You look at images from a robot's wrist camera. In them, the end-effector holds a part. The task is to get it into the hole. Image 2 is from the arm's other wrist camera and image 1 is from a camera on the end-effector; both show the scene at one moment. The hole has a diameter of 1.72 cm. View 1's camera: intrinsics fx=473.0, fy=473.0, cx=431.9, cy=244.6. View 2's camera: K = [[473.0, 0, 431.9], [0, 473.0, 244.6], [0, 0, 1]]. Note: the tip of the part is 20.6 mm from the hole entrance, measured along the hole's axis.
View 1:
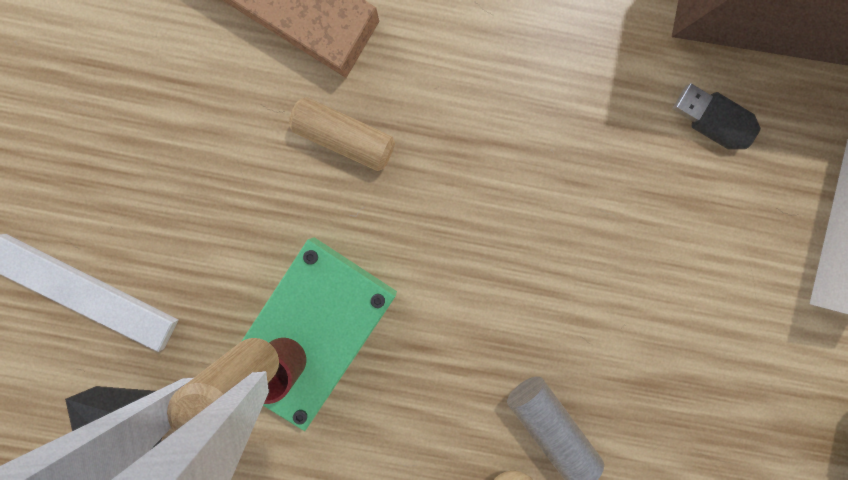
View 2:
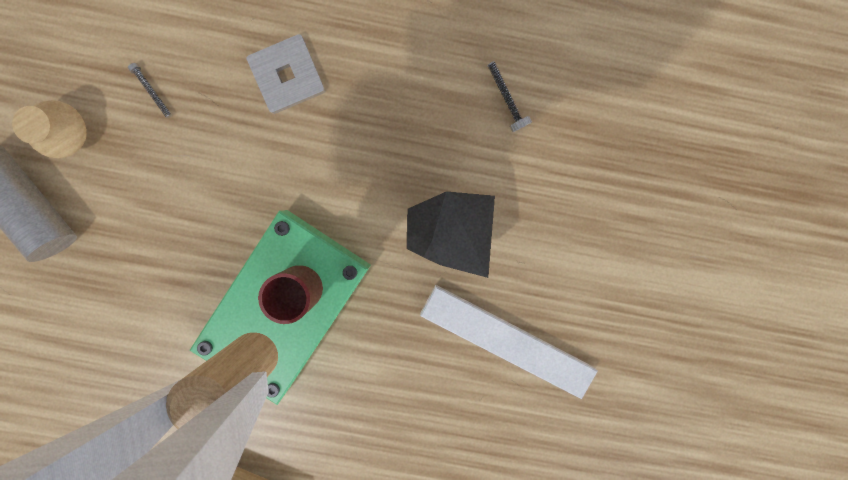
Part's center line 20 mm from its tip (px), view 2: (232, 375)
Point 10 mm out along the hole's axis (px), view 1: (257, 389)
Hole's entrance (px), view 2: (284, 298)
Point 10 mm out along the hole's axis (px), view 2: (276, 304)
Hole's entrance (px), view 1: (266, 379)
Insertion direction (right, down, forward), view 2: [-0.02, -0.09, 1.00]
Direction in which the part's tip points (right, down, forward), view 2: [-0.02, -0.09, 1.00]
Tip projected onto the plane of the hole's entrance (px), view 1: (275, 342)
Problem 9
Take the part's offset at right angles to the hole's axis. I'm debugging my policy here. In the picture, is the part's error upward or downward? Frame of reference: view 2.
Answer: Downward
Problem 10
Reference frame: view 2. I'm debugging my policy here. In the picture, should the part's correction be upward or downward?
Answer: Upward
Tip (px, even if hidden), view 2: (256, 354)
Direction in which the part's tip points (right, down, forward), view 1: [-0.02, -0.09, 1.00]
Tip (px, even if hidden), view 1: (256, 359)
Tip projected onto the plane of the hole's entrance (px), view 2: (274, 337)
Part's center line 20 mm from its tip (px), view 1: (233, 381)
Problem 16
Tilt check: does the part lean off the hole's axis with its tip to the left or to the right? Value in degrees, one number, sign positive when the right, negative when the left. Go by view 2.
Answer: 0.0
